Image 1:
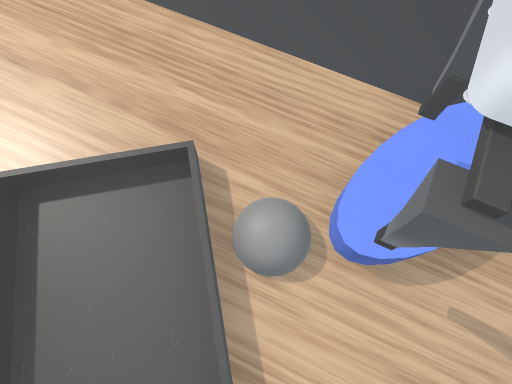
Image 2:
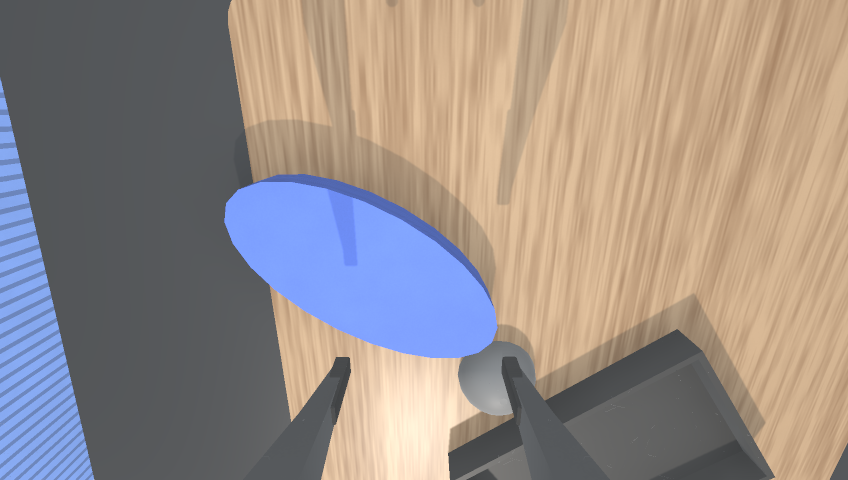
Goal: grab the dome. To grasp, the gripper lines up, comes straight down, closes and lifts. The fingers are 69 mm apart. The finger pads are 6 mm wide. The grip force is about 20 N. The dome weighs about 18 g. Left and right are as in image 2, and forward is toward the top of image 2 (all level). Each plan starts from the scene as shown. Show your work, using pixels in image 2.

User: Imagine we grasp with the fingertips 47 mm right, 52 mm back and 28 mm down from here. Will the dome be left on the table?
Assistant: Open fingertips: (446, 409) and (567, 409)
Their height above the table: 28 mm
Way in: clear.
Between the pads: nothing. They close 3 mm short of it.
Answer: Yes

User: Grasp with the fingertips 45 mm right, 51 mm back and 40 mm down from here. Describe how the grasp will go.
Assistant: Open fingertips: (443, 391) and (557, 391)
Their height above the table: 15 mm
Way in: clear.
The fingers overlap it by 9 mm from their tips.
They meet a corner or a slope.
That's too steep for friction to hold.
Answer: It slips out of the fingers as they lift.

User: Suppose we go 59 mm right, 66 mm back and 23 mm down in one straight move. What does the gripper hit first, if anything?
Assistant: Path of the gripper's tip: (426, 364) to (528, 434)
Height above the table: 55 mm to 32 mm
Nothing is in the way.
Answer: Nothing
